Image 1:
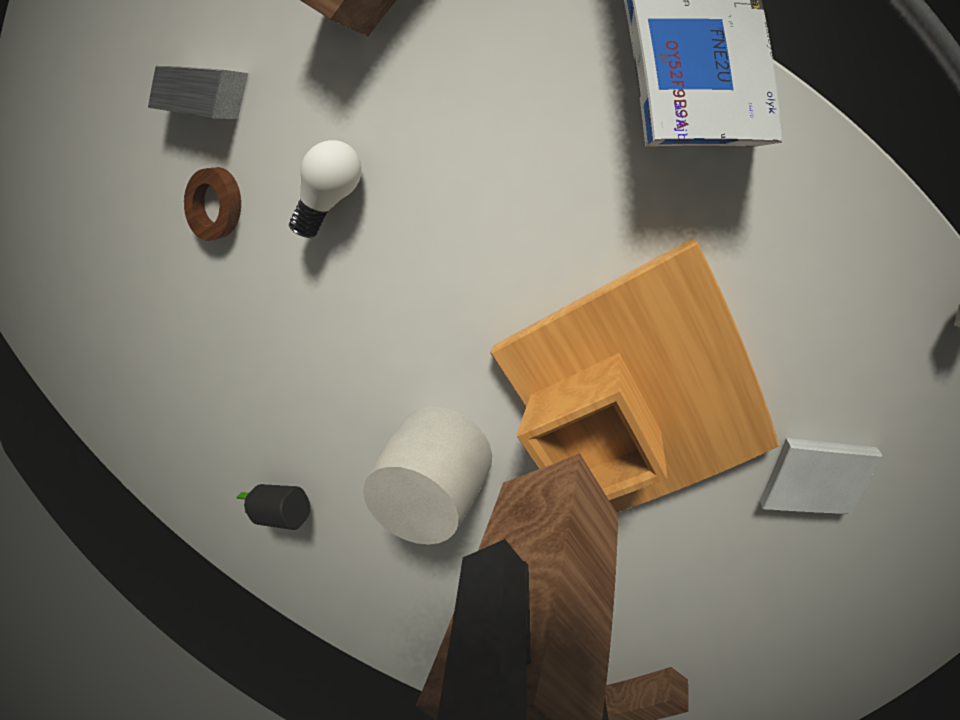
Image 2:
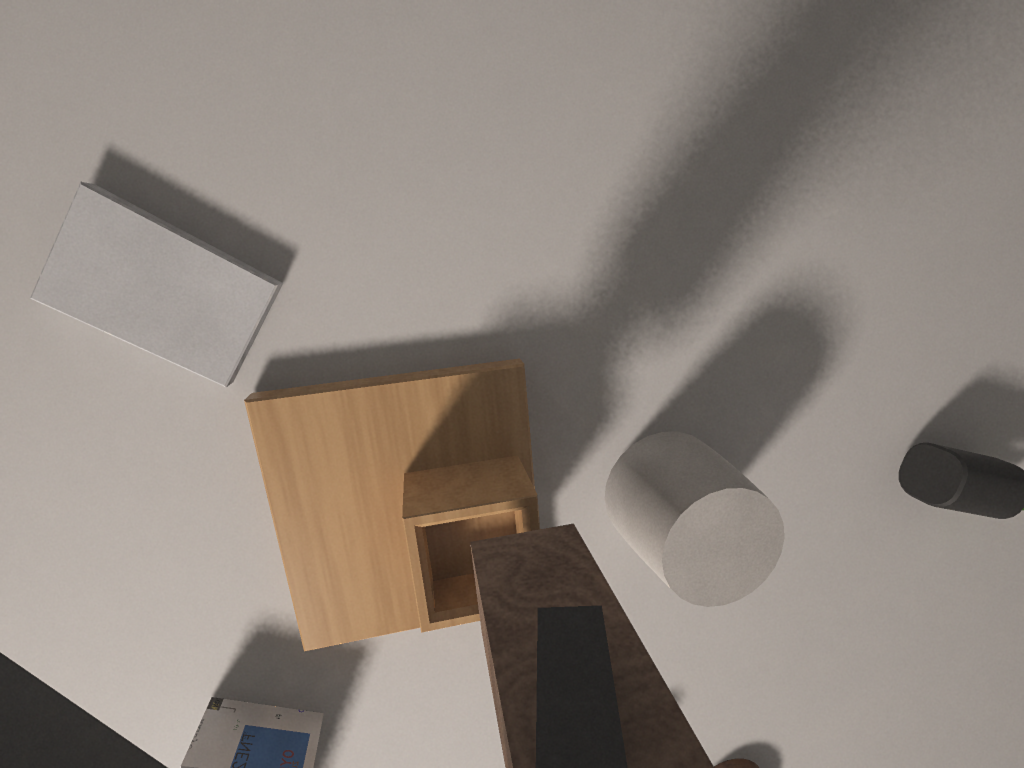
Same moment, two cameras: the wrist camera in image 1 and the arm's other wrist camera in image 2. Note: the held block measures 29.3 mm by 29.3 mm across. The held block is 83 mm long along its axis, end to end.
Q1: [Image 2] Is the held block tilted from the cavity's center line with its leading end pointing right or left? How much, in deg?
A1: 0°
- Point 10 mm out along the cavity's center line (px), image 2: (482, 585)
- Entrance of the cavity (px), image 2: (478, 565)
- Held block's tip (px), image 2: (526, 577)
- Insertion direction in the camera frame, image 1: [0.25, -0.39, 0.89]
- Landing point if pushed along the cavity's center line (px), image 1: (565, 475)
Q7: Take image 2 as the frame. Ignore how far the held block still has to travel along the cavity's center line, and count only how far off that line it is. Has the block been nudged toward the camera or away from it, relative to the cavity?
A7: Toward it
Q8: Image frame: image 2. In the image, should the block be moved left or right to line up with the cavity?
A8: Left
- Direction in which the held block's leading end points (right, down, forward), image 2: [-0.18, -0.25, 0.95]
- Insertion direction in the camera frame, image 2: [-0.18, -0.25, 0.95]
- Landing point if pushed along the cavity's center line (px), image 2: (517, 551)
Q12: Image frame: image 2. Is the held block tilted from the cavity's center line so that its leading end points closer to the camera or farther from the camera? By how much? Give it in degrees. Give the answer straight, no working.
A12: 0°
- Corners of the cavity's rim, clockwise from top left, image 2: (421, 530), (522, 512), (530, 597), (435, 616)
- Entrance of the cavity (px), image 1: (593, 458)
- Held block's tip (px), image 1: (561, 499)
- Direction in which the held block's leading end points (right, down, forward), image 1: [0.25, -0.39, 0.89]
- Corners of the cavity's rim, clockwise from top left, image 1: (535, 441), (613, 408), (649, 474), (575, 501)
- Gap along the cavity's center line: 13.5 mm
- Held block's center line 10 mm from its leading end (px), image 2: (534, 600)
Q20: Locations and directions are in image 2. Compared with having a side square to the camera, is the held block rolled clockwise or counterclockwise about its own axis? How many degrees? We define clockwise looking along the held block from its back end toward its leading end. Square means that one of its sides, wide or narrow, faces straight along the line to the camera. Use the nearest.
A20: 11° clockwise
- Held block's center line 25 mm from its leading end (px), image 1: (550, 553)
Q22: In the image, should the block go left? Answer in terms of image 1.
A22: No
